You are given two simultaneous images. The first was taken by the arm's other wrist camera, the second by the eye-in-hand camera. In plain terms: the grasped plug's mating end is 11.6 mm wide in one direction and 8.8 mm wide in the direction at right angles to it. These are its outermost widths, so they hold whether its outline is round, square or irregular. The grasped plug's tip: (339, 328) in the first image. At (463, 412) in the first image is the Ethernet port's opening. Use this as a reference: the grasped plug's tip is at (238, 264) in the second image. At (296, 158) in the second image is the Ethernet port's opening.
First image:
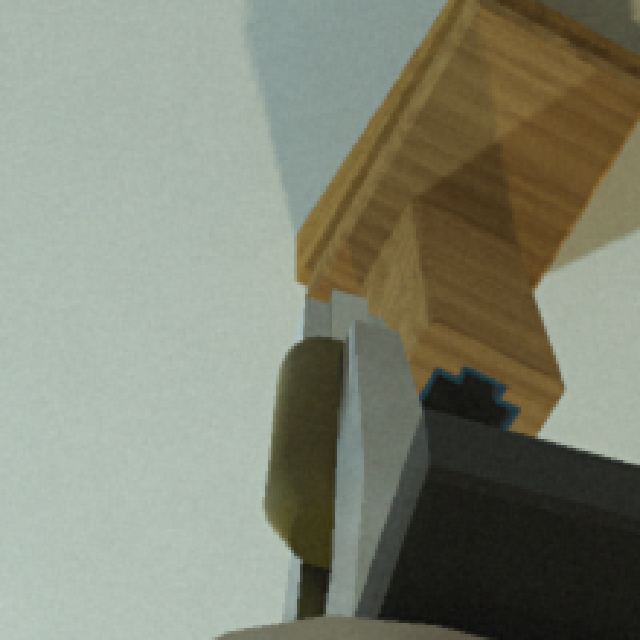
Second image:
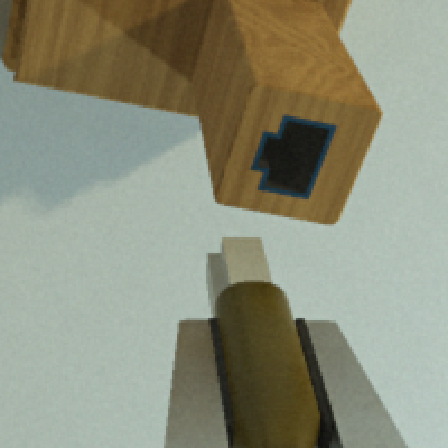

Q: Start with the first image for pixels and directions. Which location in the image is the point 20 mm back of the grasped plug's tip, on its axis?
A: (337, 401)
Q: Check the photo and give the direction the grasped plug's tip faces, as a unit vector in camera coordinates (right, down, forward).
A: [0.00, -0.22, 0.98]
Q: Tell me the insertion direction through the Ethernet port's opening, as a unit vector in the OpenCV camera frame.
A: [0.00, -0.22, 0.98]
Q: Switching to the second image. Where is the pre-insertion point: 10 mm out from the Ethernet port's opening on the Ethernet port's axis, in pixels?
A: (307, 189)
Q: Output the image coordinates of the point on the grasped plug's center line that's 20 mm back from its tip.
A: (253, 338)
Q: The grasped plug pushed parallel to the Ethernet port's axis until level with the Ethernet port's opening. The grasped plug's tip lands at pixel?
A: (238, 264)
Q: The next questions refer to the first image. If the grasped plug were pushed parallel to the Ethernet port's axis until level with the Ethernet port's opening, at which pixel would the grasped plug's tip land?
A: (339, 327)
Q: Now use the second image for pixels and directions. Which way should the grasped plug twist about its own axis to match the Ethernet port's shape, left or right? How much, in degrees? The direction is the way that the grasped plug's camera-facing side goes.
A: 12° right
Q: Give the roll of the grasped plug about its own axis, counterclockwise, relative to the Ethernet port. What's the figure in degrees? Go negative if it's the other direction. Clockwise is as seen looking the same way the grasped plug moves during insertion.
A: 12
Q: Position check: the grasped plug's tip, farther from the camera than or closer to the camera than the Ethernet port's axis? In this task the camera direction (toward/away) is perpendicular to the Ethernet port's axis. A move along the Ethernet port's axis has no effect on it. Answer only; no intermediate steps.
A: farther
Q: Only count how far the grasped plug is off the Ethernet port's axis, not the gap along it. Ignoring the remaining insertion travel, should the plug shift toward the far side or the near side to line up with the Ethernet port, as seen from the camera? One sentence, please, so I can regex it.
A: It should shift toward the near side.
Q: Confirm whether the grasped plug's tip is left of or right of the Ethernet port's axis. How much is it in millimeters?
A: 13.7 mm left
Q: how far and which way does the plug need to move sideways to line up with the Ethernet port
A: 13.7 mm right
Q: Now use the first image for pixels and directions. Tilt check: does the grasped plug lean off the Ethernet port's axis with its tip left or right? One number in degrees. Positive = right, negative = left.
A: 0
